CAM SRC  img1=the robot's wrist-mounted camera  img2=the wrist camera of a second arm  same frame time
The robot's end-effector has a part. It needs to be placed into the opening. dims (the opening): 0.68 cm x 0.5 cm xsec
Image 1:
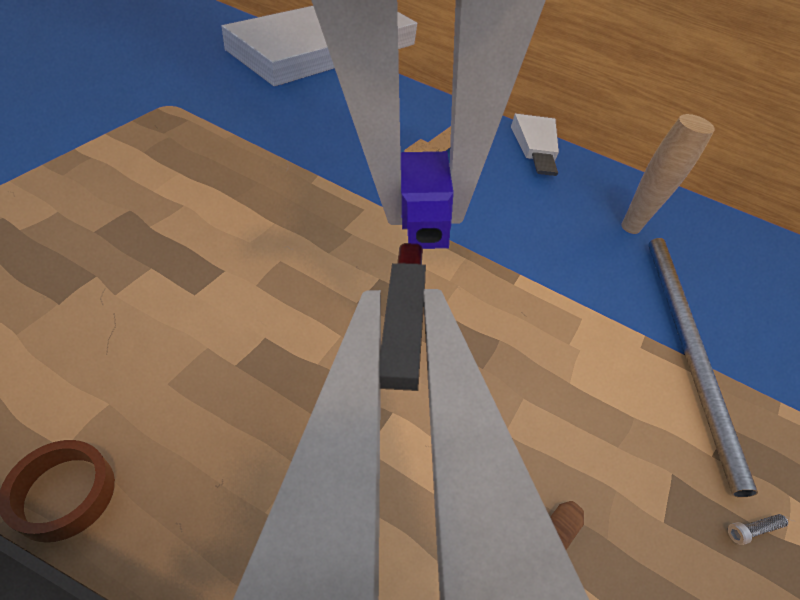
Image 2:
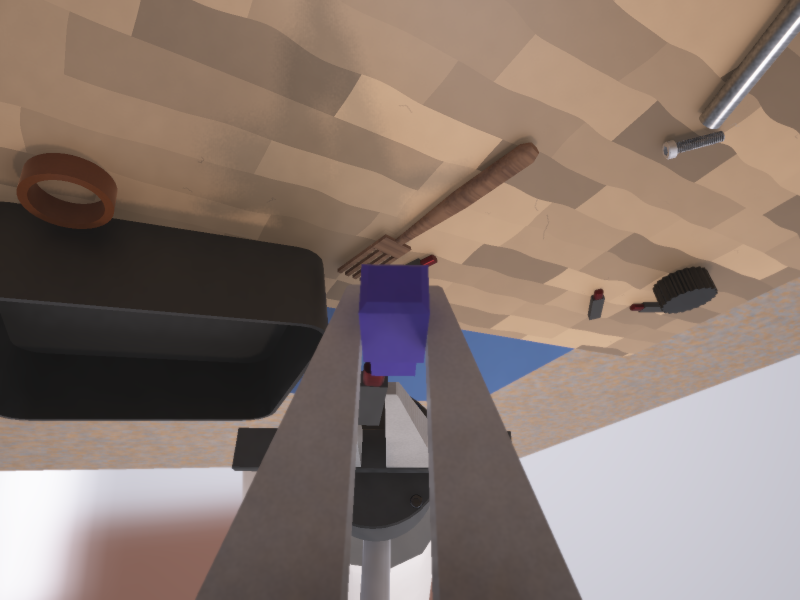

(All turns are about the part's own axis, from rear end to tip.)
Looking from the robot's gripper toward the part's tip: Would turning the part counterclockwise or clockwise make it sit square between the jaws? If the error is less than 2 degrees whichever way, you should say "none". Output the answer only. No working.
none
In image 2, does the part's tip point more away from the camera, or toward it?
Toward
